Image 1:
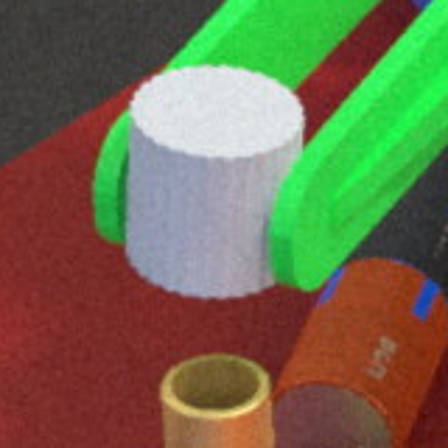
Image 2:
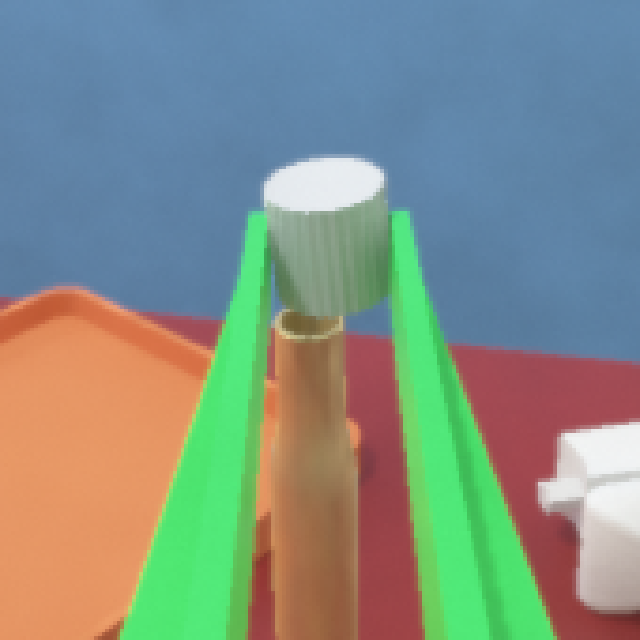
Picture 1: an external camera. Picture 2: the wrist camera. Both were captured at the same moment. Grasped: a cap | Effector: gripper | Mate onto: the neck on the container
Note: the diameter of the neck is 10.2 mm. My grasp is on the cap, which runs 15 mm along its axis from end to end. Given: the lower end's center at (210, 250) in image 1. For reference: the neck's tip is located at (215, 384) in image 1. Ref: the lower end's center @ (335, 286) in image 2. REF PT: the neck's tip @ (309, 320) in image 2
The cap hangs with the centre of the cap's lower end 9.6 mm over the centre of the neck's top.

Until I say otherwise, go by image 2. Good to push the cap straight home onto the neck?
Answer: No. Tilt the cap's back end 5° to the right, pivoting on its lower end. Shift the cap 3.7 mm to the left and 7.4 mm further from the camera. Then push it straight on.
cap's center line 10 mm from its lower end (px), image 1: (214, 160)
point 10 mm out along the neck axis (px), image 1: (210, 296)
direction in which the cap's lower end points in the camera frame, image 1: [-0.09, 0.79, 0.61]
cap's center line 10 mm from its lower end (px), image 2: (327, 220)
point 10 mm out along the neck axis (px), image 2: (307, 259)
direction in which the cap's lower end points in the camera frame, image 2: [0.10, 0.90, 0.43]
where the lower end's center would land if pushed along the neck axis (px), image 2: (335, 347)
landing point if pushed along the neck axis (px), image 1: (215, 334)
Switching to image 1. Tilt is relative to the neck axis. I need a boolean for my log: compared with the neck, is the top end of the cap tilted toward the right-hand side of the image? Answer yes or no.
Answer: yes
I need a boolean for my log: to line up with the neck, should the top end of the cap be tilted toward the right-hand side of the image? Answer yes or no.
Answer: no
